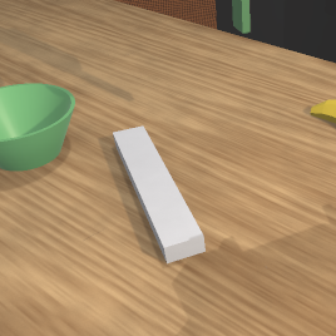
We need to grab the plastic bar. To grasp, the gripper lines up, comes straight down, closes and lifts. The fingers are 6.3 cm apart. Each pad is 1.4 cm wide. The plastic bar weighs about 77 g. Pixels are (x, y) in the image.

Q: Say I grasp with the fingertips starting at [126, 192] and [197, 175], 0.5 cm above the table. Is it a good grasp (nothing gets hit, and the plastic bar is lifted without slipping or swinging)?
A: Yes
